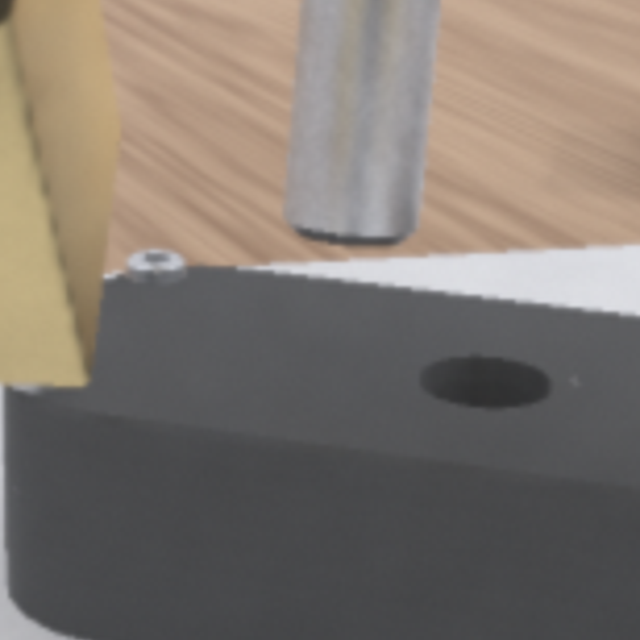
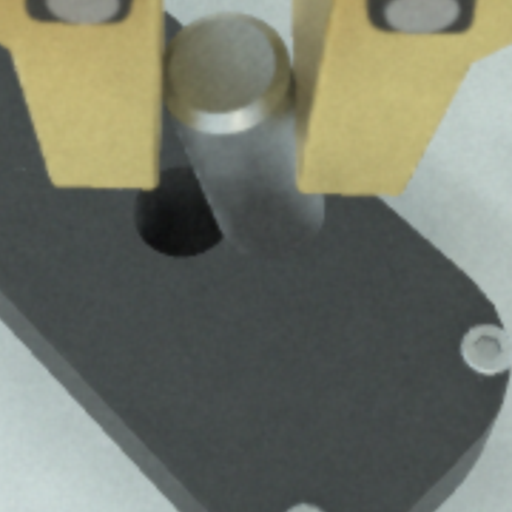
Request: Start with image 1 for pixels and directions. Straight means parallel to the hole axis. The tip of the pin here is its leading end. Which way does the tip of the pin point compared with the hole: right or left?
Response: Left
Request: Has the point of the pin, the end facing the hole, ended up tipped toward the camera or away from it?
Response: Toward the camera
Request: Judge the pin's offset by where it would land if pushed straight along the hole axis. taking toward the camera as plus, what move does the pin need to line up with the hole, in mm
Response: -0.7 mm
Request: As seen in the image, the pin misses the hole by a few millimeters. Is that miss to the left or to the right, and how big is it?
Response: To the left, 11.8 mm
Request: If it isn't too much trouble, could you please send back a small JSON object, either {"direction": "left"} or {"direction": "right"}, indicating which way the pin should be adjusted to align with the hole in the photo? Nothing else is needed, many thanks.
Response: {"direction": "right"}
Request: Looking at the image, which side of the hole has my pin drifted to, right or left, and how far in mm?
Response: Left, 11.8 mm
